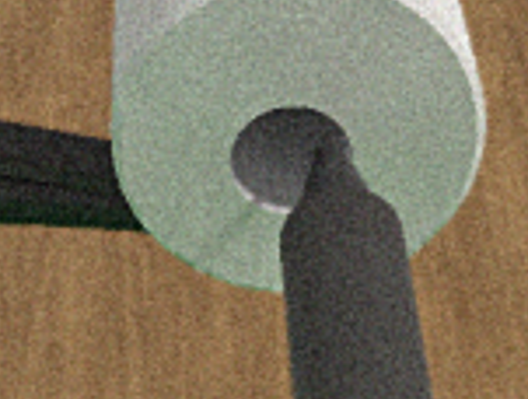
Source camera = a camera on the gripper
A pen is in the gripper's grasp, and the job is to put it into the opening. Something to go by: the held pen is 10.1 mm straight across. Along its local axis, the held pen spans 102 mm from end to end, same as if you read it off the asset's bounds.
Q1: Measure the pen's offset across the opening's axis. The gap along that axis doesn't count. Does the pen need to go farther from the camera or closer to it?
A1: Farther from the camera, by 1.9 mm.

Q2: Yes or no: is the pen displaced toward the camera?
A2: Yes

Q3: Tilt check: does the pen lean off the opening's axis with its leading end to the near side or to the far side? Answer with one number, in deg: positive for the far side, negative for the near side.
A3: 0.0

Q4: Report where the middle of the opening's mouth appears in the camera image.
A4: [291, 160]

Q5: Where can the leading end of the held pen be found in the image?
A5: [327, 137]

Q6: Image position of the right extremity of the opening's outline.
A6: [352, 153]

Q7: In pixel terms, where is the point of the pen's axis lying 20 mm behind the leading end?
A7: [345, 270]

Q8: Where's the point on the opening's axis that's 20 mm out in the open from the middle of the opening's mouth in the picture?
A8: [305, 294]

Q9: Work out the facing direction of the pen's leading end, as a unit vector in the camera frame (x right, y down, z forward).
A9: [-0.05, -0.67, 0.74]

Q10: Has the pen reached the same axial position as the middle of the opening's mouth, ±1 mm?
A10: yes

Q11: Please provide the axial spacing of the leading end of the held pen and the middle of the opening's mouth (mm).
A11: 0.2

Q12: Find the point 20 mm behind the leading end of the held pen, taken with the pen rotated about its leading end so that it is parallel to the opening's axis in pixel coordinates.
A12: [345, 270]

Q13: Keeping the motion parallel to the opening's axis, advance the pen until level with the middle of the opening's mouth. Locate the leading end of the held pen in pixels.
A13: [327, 137]
